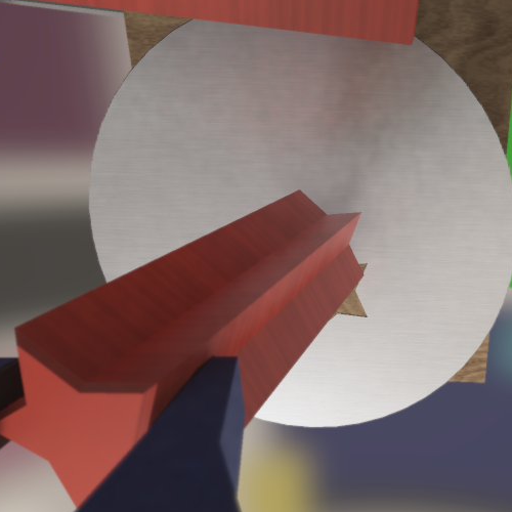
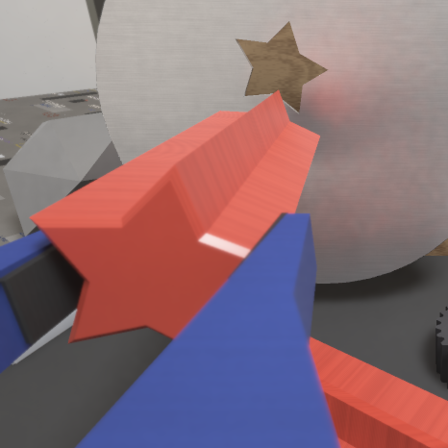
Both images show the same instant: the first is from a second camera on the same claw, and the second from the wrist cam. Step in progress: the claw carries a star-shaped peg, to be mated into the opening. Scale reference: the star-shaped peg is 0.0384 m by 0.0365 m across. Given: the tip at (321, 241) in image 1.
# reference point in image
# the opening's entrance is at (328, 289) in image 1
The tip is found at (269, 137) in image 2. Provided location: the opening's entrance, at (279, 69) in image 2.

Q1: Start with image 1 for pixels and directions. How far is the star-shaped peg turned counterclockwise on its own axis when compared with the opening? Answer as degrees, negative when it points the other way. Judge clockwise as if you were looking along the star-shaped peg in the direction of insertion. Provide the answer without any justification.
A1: 1
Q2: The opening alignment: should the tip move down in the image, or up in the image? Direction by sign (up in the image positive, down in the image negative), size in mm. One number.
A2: -24.6
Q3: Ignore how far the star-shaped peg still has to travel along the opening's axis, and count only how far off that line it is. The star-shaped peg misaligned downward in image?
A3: No
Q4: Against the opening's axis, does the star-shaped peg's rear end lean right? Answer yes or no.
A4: No
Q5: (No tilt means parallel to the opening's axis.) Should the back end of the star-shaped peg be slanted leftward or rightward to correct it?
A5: It should be slanted rightward.
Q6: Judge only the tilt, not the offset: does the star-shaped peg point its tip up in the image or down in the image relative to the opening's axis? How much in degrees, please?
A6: Up, 4 deg
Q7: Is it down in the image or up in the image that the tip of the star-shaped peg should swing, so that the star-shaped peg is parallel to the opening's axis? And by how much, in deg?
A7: Down, 4 deg
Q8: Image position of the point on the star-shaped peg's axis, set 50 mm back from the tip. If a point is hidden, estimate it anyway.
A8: (263, 289)
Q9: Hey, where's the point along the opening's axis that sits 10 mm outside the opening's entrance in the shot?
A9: (325, 296)
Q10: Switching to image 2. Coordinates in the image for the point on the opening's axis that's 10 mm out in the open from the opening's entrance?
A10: (271, 72)
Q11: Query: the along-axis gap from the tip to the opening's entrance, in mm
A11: 19.7 mm
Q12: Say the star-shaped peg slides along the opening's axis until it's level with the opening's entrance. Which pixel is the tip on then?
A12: (283, 125)
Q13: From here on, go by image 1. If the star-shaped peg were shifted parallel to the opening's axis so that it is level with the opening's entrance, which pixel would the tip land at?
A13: (329, 232)
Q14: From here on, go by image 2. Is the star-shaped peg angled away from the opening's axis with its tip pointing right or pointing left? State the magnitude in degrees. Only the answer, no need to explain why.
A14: Left, 9 deg
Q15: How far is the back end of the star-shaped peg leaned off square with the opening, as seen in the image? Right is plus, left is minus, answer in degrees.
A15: 9°
